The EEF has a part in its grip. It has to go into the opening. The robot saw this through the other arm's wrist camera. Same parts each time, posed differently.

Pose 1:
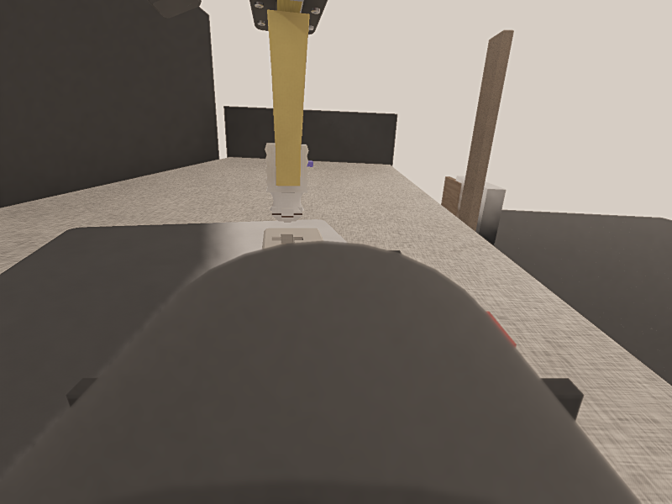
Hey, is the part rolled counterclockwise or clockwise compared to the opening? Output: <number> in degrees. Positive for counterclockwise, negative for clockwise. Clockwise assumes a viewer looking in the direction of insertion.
0
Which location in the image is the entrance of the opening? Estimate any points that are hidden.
(287, 238)

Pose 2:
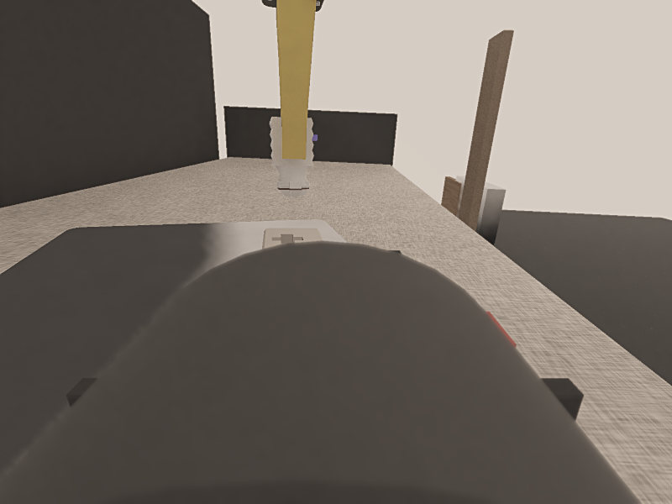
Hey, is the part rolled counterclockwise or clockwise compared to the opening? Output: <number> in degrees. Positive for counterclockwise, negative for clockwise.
7
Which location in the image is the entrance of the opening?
(287, 238)

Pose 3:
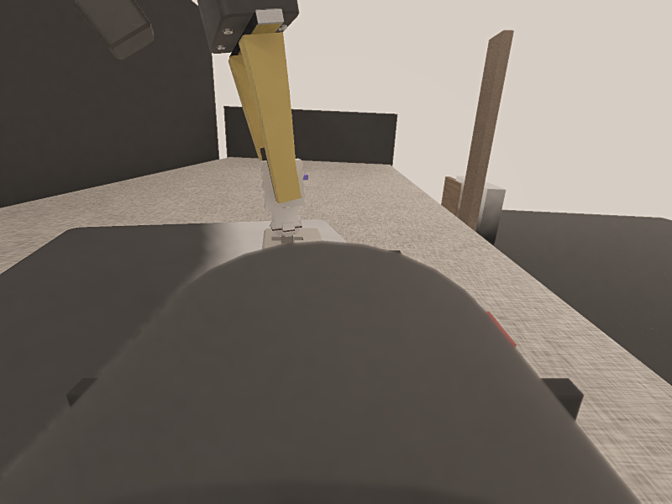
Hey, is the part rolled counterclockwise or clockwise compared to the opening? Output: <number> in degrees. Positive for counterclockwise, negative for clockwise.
8
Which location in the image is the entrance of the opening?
(287, 238)

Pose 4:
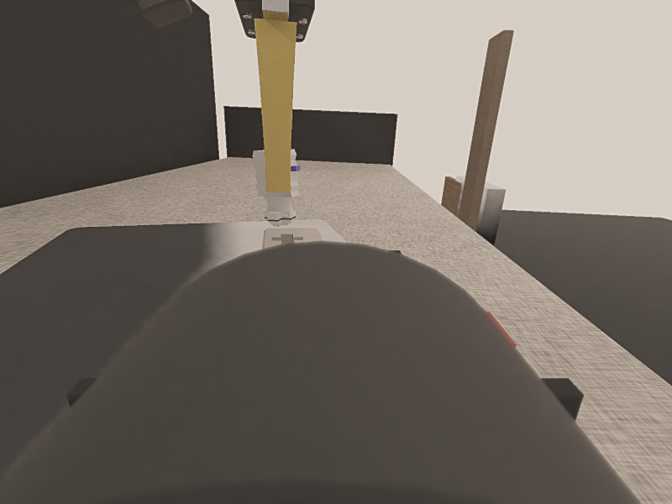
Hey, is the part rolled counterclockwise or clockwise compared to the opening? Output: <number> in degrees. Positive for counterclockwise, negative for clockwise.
-31
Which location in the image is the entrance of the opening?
(287, 238)
